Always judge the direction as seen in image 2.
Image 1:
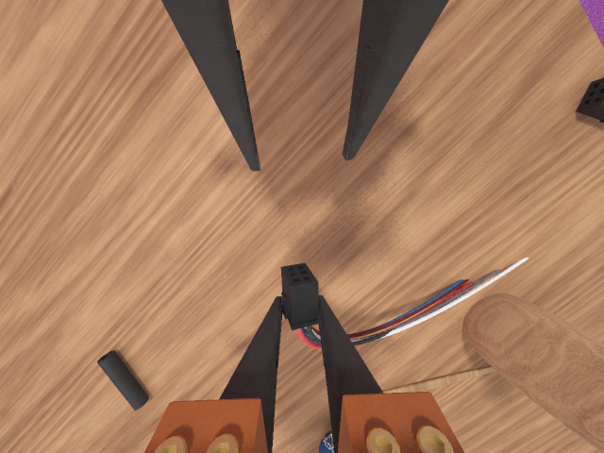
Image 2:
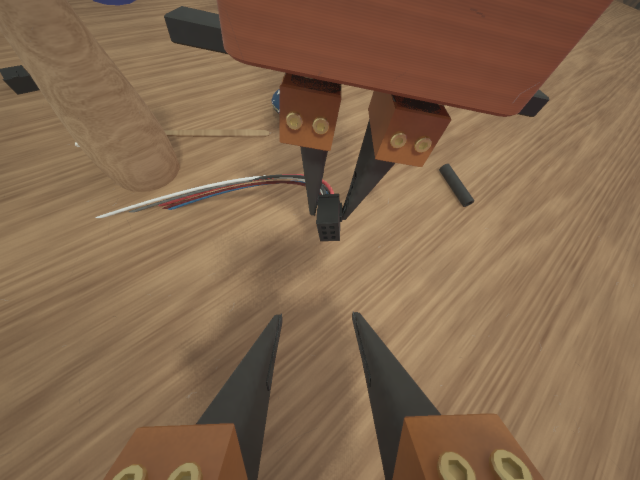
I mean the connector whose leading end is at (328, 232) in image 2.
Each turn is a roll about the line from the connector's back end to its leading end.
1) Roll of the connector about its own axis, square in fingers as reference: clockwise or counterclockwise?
Counterclockwise
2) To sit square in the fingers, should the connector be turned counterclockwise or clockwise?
Clockwise
